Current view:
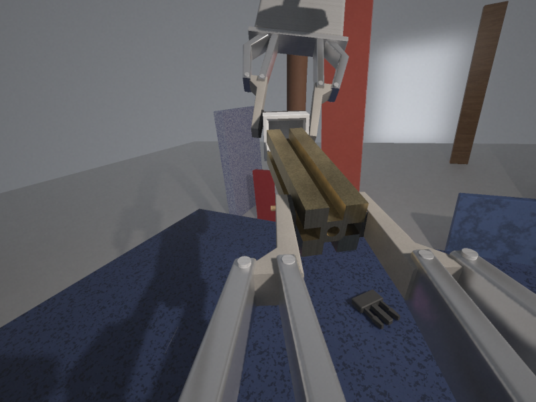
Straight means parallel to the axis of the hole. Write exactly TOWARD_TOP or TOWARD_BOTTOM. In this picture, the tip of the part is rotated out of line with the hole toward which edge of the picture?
TOWARD_TOP
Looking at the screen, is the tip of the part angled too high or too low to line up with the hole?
Too high
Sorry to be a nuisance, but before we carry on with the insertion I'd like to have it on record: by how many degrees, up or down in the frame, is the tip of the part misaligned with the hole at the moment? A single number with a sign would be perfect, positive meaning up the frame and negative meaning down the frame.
+7°
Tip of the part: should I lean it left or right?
Right.
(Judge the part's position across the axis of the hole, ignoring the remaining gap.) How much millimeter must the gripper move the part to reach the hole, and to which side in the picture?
2 mm to the right
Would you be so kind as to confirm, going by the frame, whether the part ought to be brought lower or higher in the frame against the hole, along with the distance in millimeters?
Higher, 4 mm
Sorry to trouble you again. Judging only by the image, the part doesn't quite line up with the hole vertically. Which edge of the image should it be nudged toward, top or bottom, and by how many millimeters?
Top, 4 mm
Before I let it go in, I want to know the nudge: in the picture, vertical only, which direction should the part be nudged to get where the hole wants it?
Up
